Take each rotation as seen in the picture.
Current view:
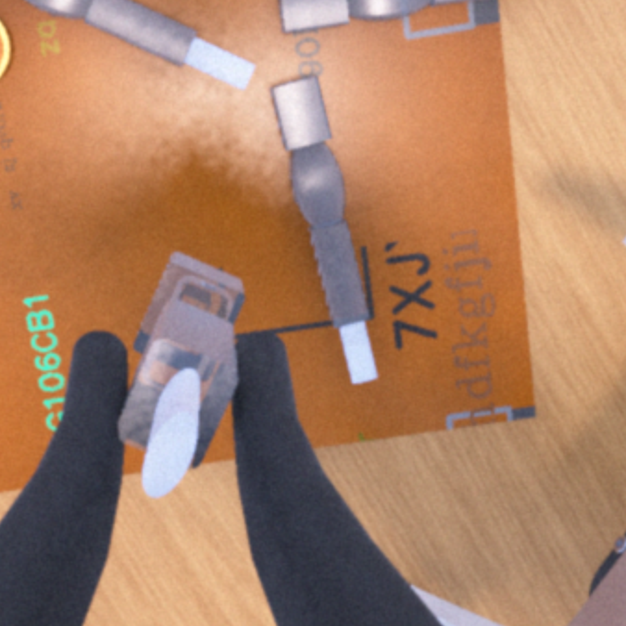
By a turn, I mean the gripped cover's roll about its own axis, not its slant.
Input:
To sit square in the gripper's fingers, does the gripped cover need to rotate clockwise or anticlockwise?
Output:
anticlockwise
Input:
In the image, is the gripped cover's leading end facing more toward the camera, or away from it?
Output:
away
